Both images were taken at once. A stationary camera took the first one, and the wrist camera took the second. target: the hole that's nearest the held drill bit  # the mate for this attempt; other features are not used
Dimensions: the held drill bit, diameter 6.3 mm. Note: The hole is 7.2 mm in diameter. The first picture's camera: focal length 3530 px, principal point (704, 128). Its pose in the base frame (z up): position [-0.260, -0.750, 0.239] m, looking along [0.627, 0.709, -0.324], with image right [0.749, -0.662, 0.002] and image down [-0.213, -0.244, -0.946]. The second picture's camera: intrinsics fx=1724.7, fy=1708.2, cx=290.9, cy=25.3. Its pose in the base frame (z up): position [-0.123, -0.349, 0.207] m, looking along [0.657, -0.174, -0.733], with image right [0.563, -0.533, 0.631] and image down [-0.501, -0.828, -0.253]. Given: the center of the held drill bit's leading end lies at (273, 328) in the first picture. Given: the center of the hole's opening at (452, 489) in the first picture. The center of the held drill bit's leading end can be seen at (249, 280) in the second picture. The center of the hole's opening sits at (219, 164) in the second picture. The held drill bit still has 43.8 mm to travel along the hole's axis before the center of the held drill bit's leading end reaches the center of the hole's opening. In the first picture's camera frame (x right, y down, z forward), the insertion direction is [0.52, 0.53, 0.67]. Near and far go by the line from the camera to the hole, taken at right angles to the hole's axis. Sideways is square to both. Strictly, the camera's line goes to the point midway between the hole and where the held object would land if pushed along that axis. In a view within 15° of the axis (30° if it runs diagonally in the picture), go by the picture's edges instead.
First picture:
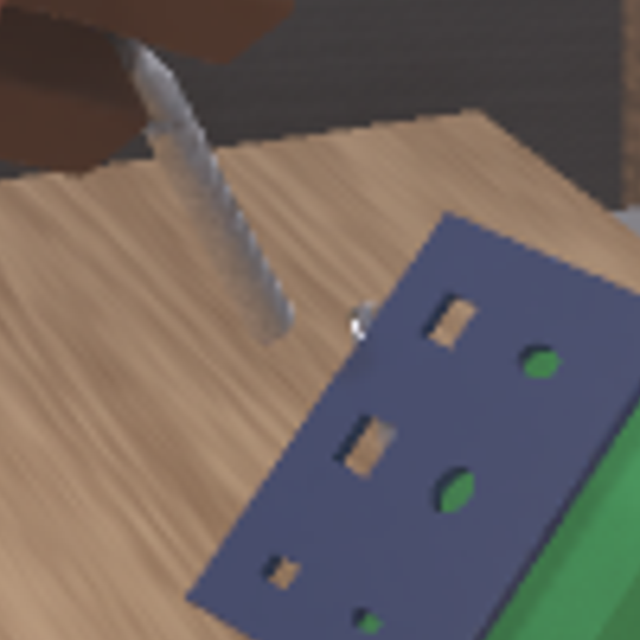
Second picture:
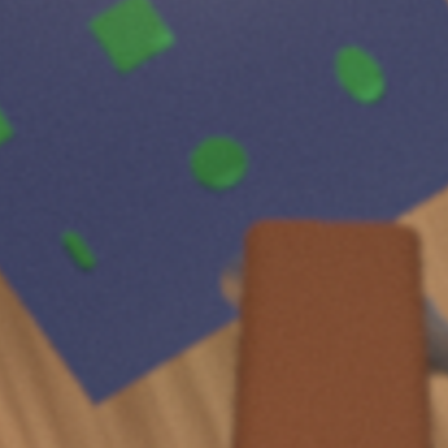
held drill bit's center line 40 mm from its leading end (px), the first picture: (147, 82)
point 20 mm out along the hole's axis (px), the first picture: (366, 420)
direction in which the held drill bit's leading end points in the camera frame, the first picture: [0.32, 0.78, 0.54]
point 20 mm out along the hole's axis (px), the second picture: (222, 207)
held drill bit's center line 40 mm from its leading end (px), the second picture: (404, 329)
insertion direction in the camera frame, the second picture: [-0.06, -0.17, 0.98]
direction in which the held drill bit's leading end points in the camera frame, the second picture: [-0.33, 0.04, 0.94]
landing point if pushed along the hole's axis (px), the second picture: (237, 172)
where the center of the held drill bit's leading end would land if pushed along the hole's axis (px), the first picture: (468, 486)

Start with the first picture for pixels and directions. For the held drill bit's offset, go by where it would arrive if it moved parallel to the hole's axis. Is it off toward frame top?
Yes

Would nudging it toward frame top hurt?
Yes

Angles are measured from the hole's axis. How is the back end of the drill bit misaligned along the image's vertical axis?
Tilted up

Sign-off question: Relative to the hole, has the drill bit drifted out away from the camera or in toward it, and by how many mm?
In toward the camera, 1.9 mm

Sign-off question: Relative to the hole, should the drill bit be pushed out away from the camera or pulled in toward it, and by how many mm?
Out away from the camera, 1.9 mm

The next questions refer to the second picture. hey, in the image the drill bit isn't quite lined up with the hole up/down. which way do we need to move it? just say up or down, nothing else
up

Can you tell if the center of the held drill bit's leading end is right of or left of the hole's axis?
right
